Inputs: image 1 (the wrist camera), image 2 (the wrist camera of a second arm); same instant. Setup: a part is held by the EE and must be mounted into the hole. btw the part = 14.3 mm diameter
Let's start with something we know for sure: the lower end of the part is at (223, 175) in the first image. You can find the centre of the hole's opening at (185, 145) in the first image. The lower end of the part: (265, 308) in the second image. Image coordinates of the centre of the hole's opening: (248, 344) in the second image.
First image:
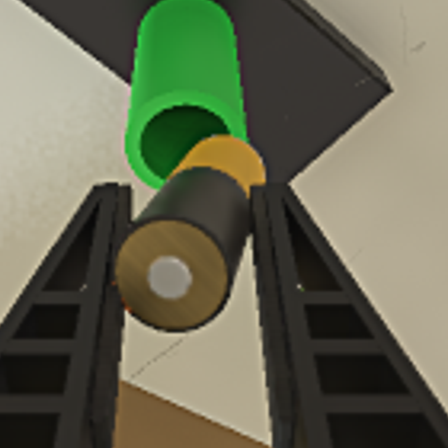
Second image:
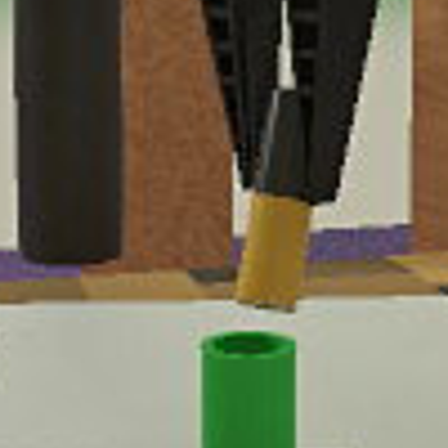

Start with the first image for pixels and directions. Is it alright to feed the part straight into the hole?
No. Swing the part's back end 9° right and 19° to the far side, pivoting on its tip. Move the part 6.5 mm left. Then push it straight in.
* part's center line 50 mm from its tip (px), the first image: (170, 275)
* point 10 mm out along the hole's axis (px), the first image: (185, 175)
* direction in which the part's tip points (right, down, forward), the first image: [0.18, -0.17, 0.97]
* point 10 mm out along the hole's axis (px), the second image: (248, 303)
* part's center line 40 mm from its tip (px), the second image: (293, 137)
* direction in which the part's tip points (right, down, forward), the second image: [-0.17, 0.97, -0.16]
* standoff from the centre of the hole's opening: 10.2 mm
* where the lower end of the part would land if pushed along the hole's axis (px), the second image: (265, 351)
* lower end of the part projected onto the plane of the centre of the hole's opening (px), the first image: (221, 145)
